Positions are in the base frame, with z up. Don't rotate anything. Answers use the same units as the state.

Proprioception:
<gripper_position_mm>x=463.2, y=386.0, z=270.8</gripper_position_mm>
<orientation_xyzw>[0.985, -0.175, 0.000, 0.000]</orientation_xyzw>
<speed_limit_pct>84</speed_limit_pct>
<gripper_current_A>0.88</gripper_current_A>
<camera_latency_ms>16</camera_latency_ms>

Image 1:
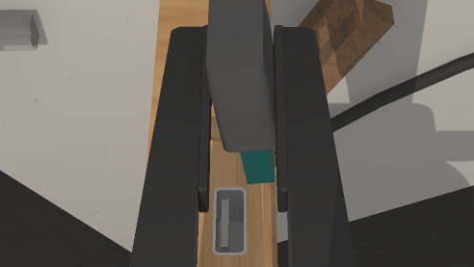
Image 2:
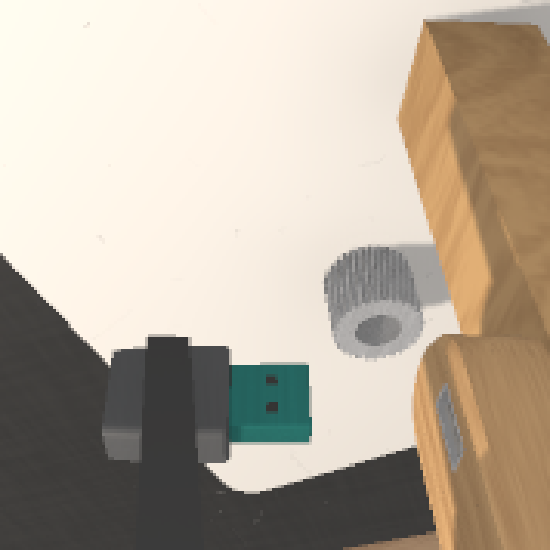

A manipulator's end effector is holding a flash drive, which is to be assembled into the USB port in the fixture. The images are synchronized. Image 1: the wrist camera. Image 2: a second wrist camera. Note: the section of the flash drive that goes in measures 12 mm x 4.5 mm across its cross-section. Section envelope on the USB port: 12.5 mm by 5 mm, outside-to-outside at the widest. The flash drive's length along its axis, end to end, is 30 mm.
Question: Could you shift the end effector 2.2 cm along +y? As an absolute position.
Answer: x=463.2, y=408.0, z=270.8

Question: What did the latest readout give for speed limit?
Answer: 84%
